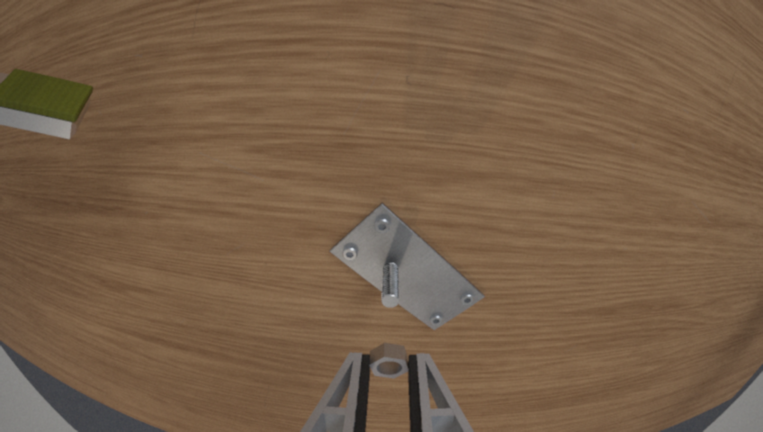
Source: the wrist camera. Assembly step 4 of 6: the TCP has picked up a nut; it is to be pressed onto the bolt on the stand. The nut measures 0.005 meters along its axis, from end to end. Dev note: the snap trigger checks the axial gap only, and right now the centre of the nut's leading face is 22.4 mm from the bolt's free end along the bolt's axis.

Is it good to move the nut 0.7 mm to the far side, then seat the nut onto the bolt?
Yes. It's already straight, so go ahead.
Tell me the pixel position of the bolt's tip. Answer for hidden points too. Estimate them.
[390, 301]
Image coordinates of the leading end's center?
[389, 353]
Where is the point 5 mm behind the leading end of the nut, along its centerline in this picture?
[389, 367]
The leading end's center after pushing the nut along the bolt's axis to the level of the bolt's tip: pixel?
[390, 300]
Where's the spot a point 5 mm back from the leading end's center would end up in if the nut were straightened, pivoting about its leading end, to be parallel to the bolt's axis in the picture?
[388, 367]
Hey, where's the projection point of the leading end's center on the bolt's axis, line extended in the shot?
[389, 354]
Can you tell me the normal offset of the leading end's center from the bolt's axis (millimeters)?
0.7
